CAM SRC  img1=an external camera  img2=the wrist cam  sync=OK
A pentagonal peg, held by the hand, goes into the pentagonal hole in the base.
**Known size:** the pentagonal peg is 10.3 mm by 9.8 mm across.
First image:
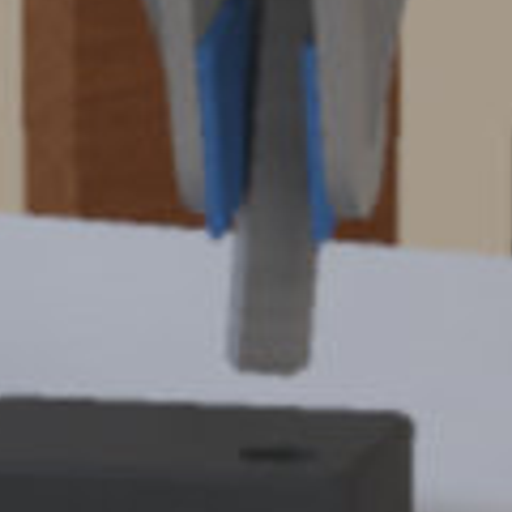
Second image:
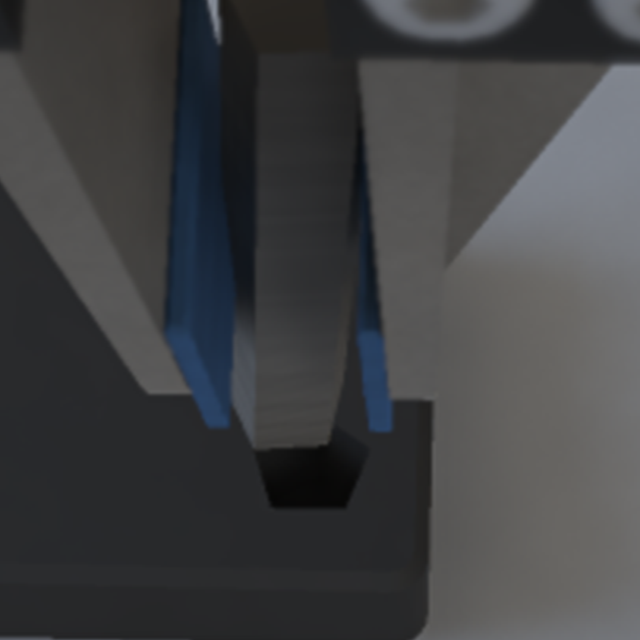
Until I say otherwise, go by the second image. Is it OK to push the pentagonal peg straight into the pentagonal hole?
No. Tilt the pentagonal peg's rear end 4 degrees to the left and 5 degrees further from the camera, pivoting on its lower end. Roll it 8 degrees clockwise, as seen from its rear end. Move the pentagonal peg 2 mm to the right. Then slide it straight in.
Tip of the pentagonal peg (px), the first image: [266, 365]
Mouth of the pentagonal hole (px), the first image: [278, 454]
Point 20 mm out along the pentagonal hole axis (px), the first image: [279, 288]
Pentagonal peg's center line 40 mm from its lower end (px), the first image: [292, 31]
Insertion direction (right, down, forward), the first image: [-0.01, 0.96, 0.28]
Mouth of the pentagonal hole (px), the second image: [310, 464]
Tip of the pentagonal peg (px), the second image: [286, 402]
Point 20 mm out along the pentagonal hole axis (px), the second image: [298, 342]
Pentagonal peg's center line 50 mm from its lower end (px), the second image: [303, 24]
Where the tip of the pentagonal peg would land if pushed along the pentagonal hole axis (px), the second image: [293, 463]
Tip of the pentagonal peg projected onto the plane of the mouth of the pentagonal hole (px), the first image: [266, 454]

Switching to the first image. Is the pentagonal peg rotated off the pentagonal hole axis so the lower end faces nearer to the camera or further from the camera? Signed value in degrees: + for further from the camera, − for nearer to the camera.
5
